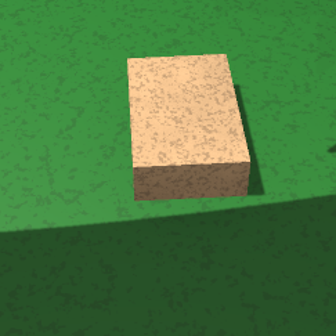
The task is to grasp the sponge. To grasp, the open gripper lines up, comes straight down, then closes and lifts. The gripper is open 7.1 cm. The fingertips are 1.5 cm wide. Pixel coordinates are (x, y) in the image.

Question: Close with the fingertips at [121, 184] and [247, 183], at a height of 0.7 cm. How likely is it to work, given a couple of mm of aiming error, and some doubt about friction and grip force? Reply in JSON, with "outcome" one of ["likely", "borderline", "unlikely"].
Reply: {"outcome": "borderline"}
